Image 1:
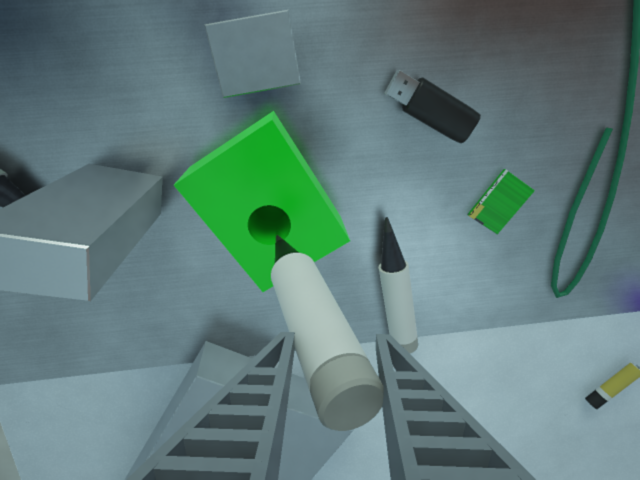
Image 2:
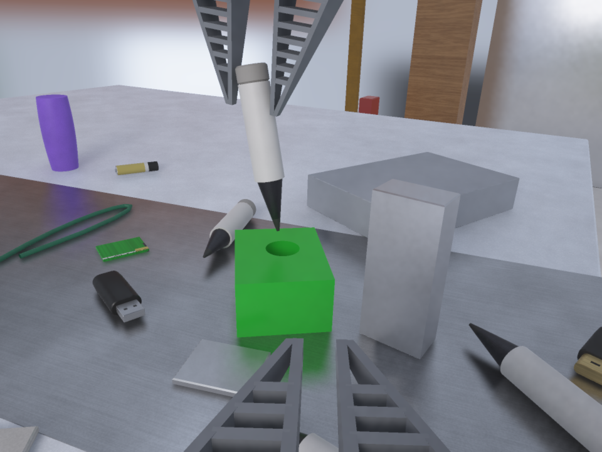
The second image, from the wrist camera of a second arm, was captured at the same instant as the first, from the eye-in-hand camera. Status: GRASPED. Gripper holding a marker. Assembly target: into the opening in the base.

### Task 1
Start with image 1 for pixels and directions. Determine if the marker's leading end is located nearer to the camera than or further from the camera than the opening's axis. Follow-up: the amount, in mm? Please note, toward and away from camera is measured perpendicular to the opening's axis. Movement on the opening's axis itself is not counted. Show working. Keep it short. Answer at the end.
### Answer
Image 1: leading end at (277, 236), opening at (269, 225)
Image 2: leading end at (278, 230), opening at (282, 248)
Let g be the gap along the axis, d the offset away from image 1's camera, and s the offset to the right in image 1
s ≈ 3.9 mm
In image 1 it looks 4.8 mm out along the axis: 0.39 g + 0.92 d - 0.03 s = 4.8
In image 2 it looks 10.3 mm out along the axis: 0.89 g + 0.39 d + 0.23 s = 10.3
Solving: g = 10.1 mm, d = 1.1 mm
Answer: 1.1 mm further

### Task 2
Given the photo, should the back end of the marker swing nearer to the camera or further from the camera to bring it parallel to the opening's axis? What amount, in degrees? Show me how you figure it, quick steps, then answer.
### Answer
Leading end at (277, 236)
50 mm back along its center line: (306, 302)
If it were straight, that would be at (276, 299)
The difference has a component of 3.6 px further from the camera
At about 2.54 px/mm, that's 3.6 / 2.54 = 1.4 mm
Its back end leans asin(1.4 / 50) = 2° that way, so its leading end points nearer to the camera
Answer: 2° nearer

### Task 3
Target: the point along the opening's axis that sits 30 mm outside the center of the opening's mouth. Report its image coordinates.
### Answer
(267, 254)

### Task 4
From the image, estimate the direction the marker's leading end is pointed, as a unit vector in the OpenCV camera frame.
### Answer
[-0.29, -0.45, 0.85]

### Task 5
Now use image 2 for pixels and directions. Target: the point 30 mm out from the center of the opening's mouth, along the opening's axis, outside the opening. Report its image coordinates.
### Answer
(283, 200)

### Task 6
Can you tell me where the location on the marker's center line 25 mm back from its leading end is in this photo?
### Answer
(271, 189)

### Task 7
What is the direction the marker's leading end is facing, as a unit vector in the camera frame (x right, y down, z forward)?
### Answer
[0.14, 0.95, 0.28]

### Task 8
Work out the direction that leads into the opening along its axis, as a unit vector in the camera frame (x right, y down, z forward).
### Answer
[-0.02, 0.91, 0.40]

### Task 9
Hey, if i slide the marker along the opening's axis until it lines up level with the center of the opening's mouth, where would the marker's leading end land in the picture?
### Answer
(278, 245)

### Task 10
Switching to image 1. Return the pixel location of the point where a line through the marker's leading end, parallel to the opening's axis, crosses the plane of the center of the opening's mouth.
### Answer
(277, 228)
